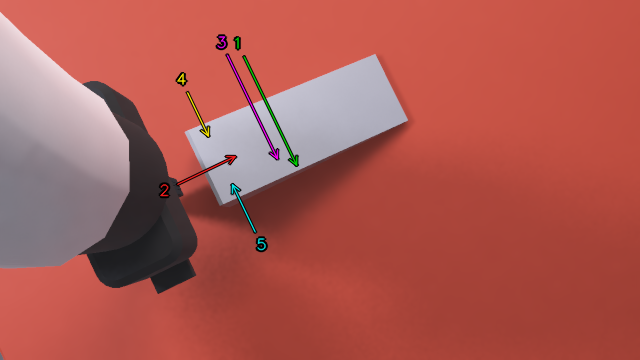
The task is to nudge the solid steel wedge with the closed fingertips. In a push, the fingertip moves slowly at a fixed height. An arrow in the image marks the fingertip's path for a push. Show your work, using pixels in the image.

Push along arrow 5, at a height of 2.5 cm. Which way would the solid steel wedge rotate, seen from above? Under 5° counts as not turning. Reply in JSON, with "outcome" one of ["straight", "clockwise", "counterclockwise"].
Center of mass: (275, 140)
Path: (255, 232) to (232, 184)
Looking along the push, its line passes 3.2 cm left of the center of mass.
Pushing on the left turns it clockwise.
Answer: {"outcome": "clockwise"}
